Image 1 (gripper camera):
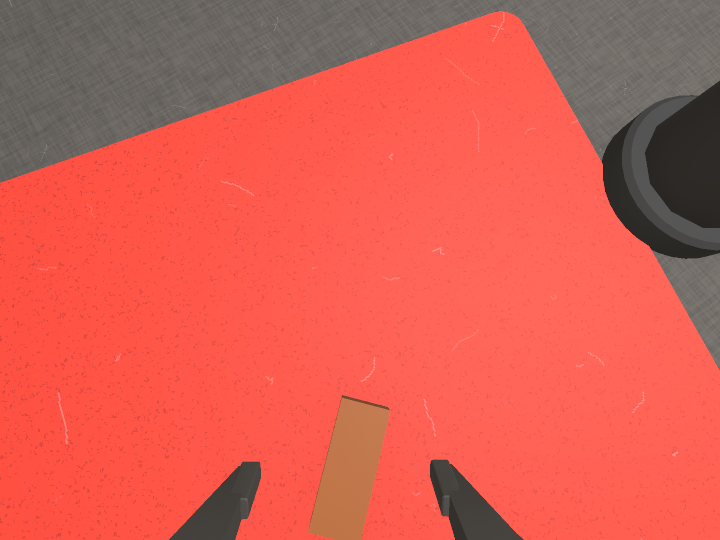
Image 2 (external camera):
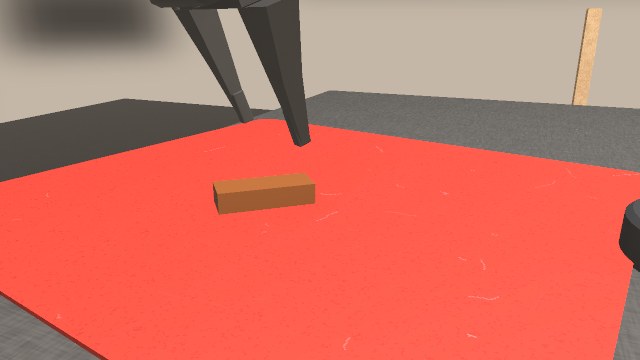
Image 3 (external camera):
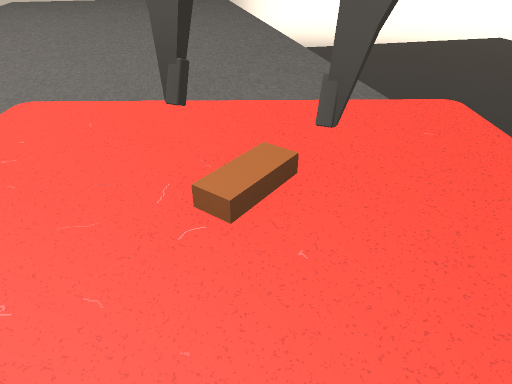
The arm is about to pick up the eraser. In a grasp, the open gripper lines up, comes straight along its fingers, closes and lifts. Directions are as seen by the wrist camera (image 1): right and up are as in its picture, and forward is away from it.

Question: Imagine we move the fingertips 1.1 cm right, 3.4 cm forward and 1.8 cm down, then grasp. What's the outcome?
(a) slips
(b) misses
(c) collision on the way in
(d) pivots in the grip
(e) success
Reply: e
